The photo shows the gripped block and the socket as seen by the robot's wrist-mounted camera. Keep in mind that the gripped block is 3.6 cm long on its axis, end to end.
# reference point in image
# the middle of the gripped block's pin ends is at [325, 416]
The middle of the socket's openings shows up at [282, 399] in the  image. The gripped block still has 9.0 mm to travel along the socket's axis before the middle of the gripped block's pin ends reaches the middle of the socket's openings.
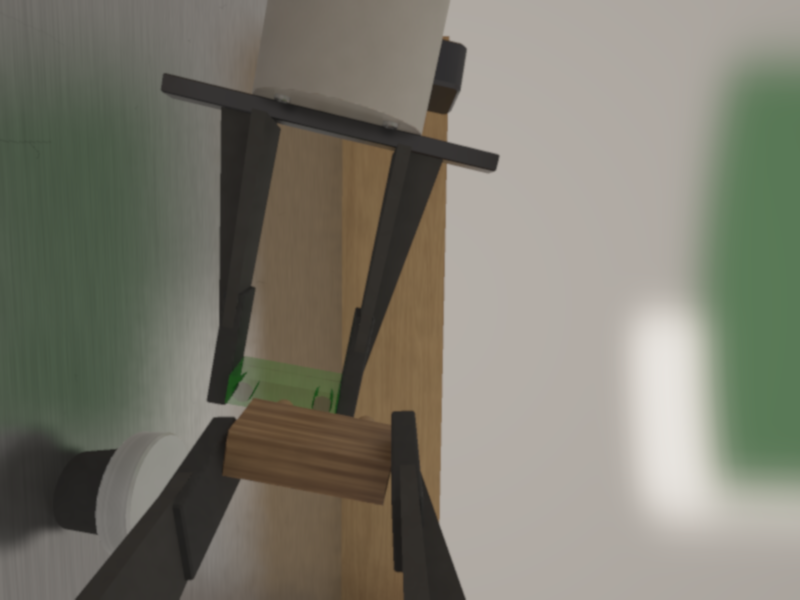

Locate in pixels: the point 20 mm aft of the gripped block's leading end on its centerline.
[316, 442]
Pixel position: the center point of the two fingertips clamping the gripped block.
[316, 443]
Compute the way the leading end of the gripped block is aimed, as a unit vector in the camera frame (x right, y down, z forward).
[-0.02, -0.17, 0.99]
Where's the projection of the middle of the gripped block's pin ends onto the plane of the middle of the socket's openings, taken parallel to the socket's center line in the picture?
[327, 405]
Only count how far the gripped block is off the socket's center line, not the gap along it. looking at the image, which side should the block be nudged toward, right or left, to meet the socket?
left
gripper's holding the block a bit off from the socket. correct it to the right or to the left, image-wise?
to the left
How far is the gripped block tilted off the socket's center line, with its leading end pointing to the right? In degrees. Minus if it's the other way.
4
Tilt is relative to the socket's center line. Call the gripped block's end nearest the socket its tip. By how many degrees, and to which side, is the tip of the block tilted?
4° to the right
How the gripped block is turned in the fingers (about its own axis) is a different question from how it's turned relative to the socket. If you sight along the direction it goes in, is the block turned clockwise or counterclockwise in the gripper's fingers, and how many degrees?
Clockwise, 14 degrees
